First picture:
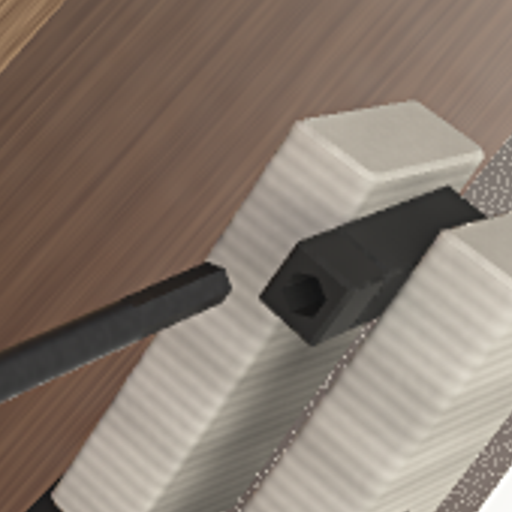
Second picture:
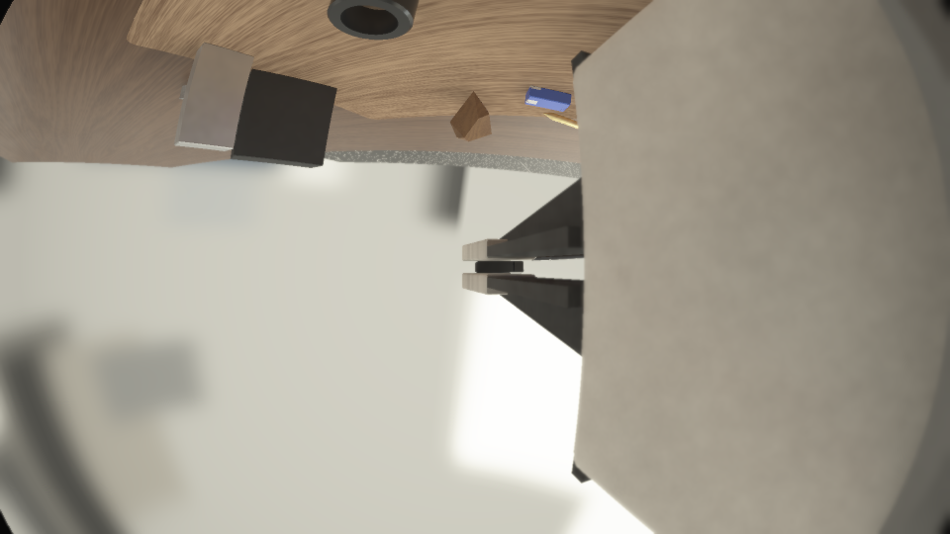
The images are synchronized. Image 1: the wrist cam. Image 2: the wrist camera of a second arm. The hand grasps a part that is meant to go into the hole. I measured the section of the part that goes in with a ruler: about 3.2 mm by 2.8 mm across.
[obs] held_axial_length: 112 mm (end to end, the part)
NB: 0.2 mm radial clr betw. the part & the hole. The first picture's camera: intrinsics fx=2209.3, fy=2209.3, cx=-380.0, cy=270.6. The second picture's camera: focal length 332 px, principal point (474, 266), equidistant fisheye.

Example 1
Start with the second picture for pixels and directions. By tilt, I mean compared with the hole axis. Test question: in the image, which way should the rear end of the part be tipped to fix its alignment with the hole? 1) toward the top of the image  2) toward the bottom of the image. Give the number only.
2

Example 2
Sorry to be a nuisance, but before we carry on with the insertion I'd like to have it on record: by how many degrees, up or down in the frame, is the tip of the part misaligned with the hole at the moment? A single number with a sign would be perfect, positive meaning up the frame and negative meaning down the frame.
-3°

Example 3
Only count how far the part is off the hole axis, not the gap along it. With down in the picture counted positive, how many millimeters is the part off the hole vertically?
-4.3 mm

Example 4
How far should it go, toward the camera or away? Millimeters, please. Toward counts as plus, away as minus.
-0.8 mm

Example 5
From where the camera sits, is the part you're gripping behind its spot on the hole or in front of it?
In front

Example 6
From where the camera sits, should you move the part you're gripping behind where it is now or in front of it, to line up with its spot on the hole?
Behind

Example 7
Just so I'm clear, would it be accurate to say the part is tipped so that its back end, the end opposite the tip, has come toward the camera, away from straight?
Yes

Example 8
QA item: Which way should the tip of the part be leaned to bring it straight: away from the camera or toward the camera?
The tip should be leaned 9° toward the camera.

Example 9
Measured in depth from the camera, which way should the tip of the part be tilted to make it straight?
Toward the camera
